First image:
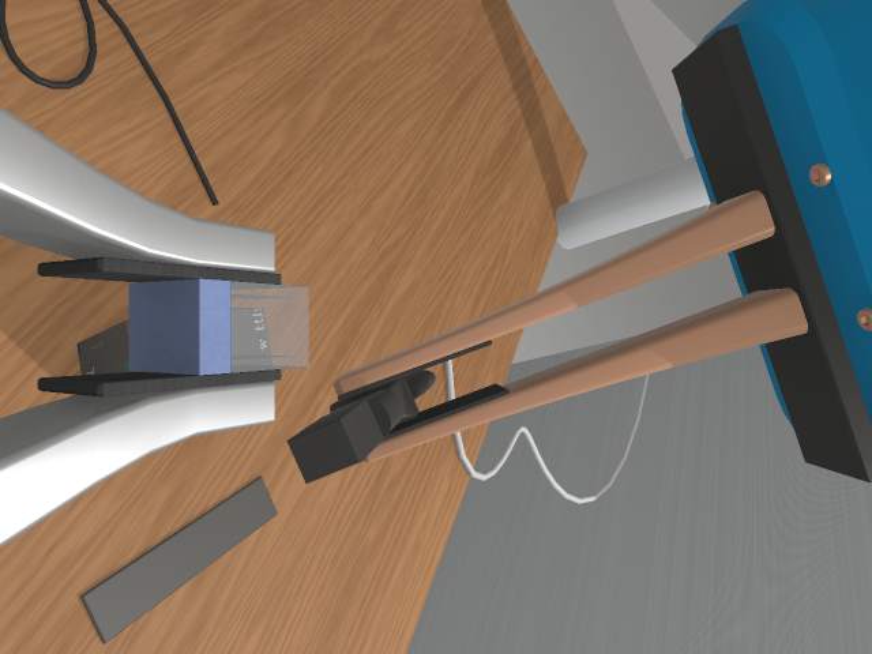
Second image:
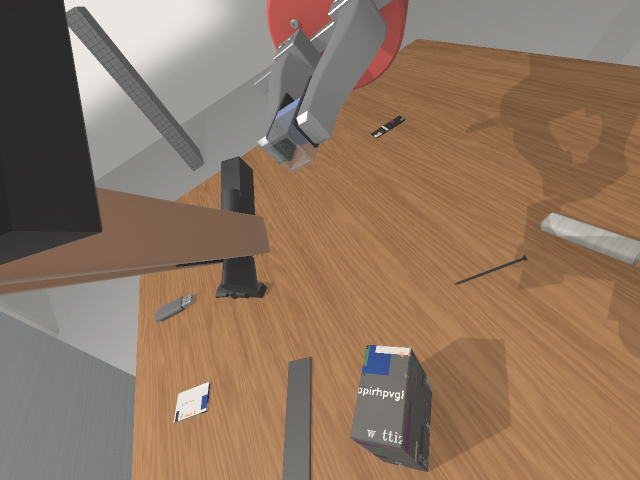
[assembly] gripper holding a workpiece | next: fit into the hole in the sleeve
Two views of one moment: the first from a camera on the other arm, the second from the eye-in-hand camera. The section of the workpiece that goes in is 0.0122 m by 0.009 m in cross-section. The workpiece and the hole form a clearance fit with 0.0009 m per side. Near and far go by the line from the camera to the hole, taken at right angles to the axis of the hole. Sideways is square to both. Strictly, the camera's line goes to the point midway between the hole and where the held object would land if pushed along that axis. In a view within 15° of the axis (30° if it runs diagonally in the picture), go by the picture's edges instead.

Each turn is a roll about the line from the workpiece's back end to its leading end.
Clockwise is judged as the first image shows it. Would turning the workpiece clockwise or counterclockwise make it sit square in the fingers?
Clockwise
